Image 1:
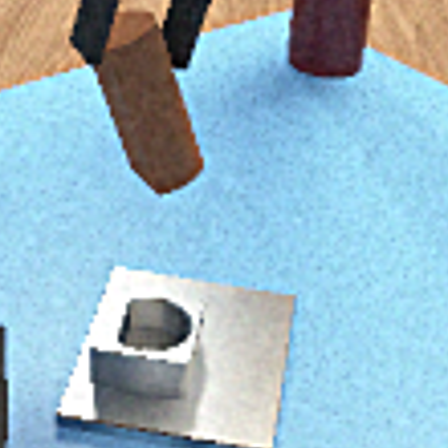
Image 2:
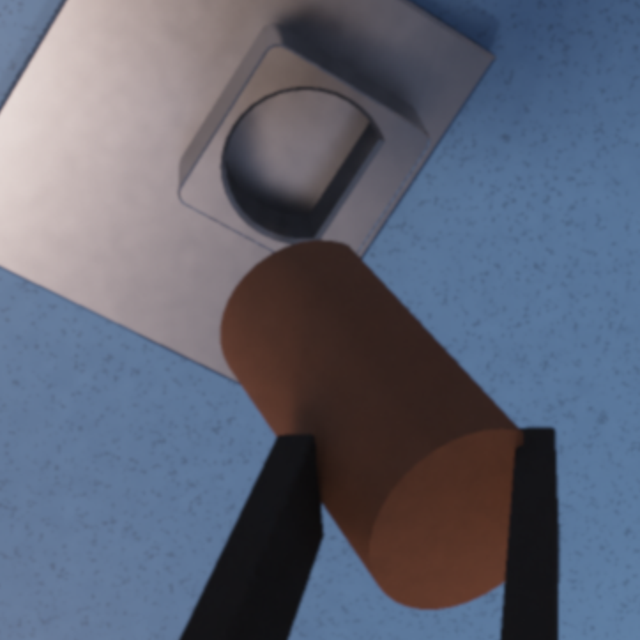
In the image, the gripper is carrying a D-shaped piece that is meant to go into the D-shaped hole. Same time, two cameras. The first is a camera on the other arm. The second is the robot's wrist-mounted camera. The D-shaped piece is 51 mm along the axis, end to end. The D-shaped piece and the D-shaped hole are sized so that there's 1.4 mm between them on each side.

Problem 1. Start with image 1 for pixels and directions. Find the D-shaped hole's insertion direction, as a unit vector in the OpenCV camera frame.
[0.04, 0.83, 0.56]
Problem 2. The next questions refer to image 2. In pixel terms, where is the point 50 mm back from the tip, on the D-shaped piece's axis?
(465, 518)
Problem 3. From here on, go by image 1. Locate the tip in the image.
(164, 172)
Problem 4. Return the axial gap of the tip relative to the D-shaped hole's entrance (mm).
57.5 mm
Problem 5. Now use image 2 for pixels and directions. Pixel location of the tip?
(305, 319)
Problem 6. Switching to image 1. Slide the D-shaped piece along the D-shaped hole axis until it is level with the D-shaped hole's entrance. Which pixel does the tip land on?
(155, 313)
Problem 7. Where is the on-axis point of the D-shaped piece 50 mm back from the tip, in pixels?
(114, 32)
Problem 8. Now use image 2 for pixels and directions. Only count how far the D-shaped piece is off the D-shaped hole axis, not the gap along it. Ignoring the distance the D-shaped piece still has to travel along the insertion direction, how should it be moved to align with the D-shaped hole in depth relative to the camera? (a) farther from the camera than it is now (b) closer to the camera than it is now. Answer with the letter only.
b
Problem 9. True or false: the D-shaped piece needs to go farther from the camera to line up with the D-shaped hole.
False
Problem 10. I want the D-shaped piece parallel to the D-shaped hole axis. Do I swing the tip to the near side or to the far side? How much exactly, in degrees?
far side, 10°
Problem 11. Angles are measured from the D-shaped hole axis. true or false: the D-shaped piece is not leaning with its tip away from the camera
true
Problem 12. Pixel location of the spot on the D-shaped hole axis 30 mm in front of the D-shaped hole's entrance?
(319, 224)
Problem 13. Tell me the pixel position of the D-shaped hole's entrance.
(305, 167)
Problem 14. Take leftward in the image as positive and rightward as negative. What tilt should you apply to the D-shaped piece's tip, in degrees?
-16°
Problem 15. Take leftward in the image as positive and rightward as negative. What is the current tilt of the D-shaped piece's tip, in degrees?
16°
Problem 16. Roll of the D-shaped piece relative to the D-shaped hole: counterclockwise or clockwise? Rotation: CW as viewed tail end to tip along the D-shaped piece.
counterclockwise
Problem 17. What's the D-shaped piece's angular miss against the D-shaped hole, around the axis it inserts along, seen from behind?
37 degrees counterclockwise
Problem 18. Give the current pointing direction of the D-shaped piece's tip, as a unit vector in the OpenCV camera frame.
[-0.51, -0.44, 0.74]
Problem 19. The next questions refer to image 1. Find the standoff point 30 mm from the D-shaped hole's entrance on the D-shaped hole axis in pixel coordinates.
(153, 252)
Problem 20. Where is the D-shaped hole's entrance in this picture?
(149, 323)
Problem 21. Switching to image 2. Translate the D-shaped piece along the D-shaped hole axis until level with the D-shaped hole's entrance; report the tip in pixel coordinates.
(282, 190)
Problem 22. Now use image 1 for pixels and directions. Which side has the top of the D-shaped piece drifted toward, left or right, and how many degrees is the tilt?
Left, 19°
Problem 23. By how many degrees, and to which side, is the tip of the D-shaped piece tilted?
19° to the right
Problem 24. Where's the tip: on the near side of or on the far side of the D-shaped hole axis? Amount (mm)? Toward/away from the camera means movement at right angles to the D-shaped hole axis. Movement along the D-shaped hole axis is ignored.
far side, 5.6 mm
